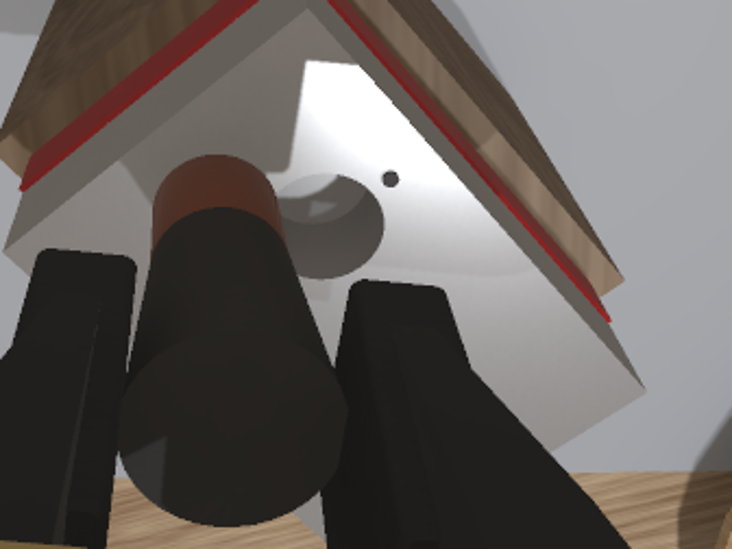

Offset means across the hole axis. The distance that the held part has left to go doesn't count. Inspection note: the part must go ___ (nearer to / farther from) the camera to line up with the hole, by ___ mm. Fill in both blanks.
Farther from, 6.1 mm

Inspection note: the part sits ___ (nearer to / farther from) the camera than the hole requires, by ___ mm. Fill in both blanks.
Nearer to, 6.1 mm

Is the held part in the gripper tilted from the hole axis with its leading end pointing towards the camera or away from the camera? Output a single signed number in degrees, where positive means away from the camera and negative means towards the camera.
4.4

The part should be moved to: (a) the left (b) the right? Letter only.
b

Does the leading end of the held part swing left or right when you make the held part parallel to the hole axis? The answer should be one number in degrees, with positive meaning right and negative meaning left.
2.5

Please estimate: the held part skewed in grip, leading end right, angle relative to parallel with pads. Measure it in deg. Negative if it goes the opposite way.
-1.5

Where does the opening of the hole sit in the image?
(323, 227)

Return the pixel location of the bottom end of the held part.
(215, 209)

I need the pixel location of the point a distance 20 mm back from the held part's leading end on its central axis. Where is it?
(222, 298)

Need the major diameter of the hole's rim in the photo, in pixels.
123

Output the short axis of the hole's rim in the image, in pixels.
105

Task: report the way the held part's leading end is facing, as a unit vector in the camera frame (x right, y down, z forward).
[-0.05, -0.32, 0.95]

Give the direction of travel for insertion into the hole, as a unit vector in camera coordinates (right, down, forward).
[-0.01, -0.39, 0.92]

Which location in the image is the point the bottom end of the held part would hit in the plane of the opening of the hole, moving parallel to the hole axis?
(215, 192)

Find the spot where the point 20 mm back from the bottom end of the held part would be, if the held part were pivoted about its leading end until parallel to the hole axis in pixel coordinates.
(215, 312)
